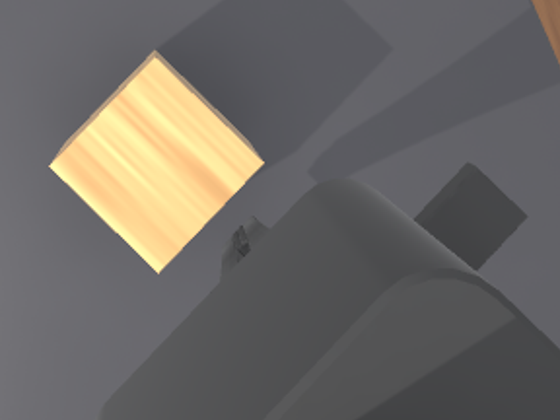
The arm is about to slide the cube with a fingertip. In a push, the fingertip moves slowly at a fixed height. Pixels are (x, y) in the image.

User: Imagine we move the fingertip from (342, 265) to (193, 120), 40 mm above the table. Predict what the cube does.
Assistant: It slides, and turns counterclockwise by about 30° (seen from above).
